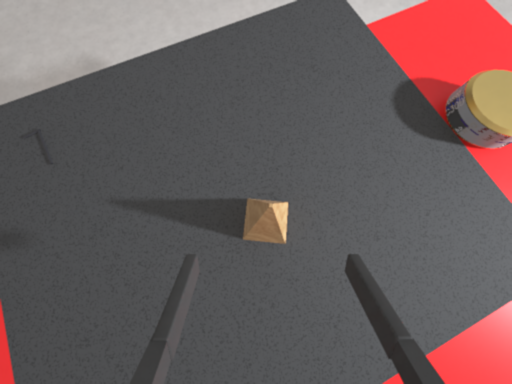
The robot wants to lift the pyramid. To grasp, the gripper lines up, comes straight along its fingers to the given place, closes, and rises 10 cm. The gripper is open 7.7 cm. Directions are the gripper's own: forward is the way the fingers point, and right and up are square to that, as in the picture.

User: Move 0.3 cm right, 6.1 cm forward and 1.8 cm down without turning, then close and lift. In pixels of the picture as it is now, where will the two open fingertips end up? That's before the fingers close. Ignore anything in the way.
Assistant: (221, 228) and (318, 228)

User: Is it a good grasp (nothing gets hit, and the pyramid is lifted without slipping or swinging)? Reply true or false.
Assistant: false

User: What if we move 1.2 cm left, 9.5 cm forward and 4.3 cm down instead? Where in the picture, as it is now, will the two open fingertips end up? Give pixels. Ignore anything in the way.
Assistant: (211, 230) and (290, 230)

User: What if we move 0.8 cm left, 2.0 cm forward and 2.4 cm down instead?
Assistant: (196, 271) and (315, 270)

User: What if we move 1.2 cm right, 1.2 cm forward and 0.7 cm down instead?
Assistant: (225, 258) and (357, 257)

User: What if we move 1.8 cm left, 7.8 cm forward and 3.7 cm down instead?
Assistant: (201, 236) and (287, 235)

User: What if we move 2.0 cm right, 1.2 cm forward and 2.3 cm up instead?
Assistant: (238, 213) and (383, 213)

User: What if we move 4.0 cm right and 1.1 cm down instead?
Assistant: (273, 278) and (414, 278)

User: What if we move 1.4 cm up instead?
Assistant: (195, 240) and (350, 239)

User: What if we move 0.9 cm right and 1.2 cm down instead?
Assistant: (218, 281) and (358, 280)
